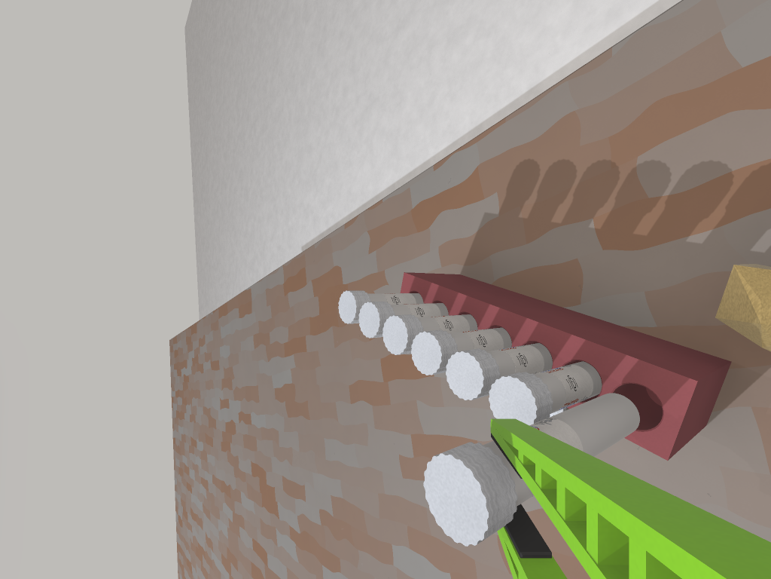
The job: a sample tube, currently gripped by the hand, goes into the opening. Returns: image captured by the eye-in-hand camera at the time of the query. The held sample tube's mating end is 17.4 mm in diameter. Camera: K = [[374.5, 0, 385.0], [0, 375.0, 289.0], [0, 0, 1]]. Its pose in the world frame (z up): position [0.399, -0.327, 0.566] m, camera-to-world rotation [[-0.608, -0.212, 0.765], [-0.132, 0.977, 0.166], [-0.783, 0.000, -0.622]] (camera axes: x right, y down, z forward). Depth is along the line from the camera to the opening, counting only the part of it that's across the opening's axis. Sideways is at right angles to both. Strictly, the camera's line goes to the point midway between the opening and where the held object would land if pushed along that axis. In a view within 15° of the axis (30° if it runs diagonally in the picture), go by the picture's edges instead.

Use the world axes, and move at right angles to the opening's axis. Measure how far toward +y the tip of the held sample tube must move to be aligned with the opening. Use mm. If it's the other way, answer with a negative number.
-2

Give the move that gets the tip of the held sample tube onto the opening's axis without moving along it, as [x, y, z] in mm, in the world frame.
[-2.6, -1.9, 0.0]

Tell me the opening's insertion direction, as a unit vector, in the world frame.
[0.00, 0.00, -1.00]

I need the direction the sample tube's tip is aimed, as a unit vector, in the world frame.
[0.00, 0.00, -1.00]

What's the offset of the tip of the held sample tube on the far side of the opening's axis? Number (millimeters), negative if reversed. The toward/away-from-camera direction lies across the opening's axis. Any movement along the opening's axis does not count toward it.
3

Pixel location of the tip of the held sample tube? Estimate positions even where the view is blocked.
[617, 413]

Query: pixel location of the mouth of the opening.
[635, 406]

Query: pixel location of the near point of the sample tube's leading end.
[633, 404]

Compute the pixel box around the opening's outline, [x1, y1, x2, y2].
[610, 383, 662, 430]

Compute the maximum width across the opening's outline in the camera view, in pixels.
55 px

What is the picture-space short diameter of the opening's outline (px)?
42 px

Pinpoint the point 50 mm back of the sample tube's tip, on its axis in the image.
[560, 442]

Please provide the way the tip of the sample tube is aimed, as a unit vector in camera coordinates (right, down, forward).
[0.78, 0.00, 0.62]

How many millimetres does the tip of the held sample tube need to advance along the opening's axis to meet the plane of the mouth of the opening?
12 mm

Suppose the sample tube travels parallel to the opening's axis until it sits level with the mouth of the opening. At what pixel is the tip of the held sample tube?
[627, 408]

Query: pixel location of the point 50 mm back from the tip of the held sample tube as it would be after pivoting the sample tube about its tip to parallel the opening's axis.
[560, 442]
